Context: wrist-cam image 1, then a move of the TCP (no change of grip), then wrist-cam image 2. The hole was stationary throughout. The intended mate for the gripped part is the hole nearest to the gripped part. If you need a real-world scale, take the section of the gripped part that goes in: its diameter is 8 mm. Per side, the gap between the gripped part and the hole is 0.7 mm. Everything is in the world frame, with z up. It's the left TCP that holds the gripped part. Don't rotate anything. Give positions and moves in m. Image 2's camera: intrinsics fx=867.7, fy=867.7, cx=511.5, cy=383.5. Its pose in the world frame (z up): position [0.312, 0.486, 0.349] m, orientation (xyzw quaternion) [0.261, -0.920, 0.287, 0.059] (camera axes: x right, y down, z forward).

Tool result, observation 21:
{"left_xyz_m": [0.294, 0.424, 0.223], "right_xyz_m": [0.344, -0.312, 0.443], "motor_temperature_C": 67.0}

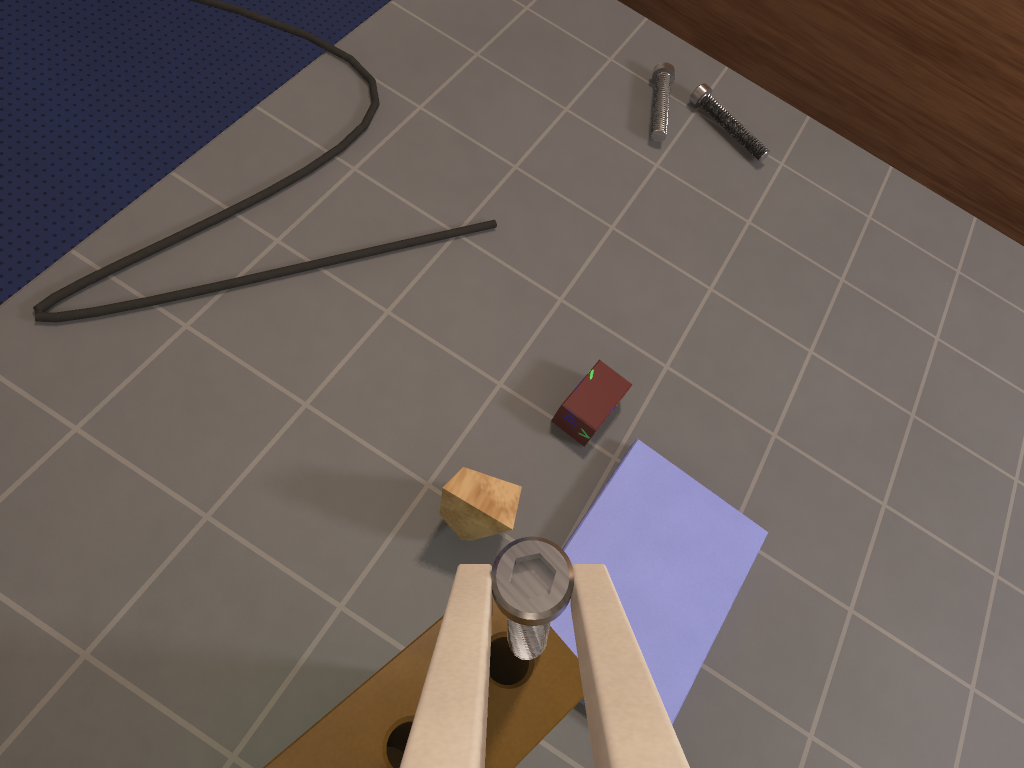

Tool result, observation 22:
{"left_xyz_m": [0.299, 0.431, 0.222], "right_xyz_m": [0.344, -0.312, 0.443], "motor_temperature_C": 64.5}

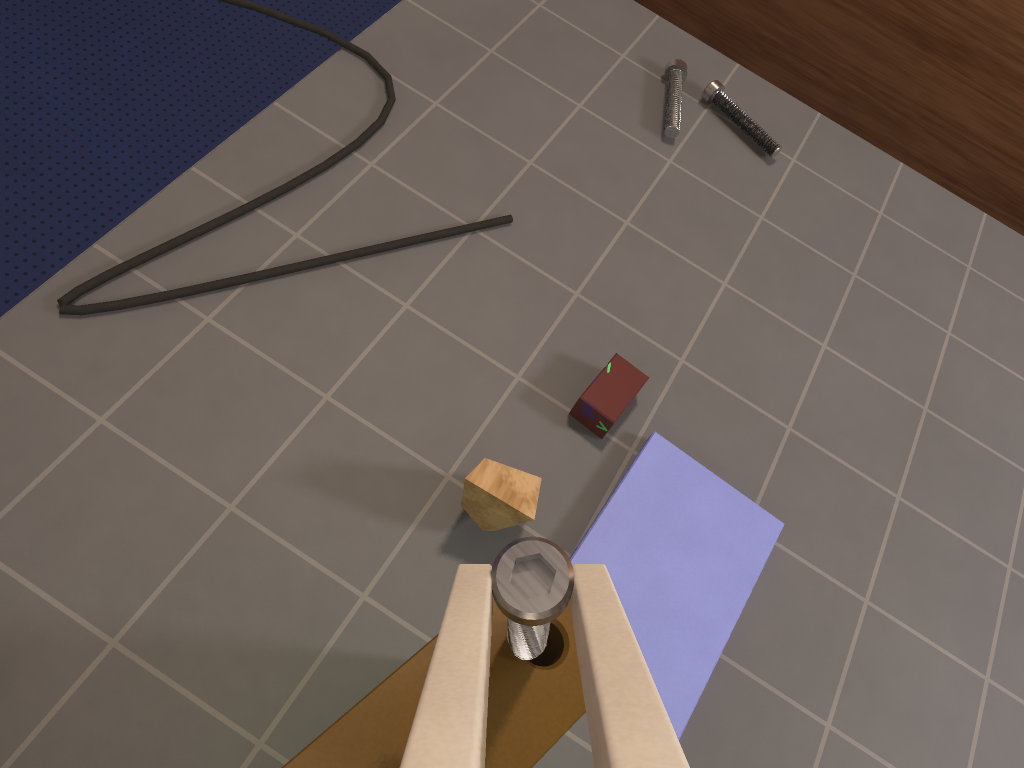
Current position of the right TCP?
[0.344, -0.312, 0.443]

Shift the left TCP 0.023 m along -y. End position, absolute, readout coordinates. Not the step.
[0.299, 0.408, 0.222]

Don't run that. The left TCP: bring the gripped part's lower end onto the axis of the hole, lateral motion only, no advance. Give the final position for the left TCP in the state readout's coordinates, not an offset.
[0.296, 0.429, 0.222]
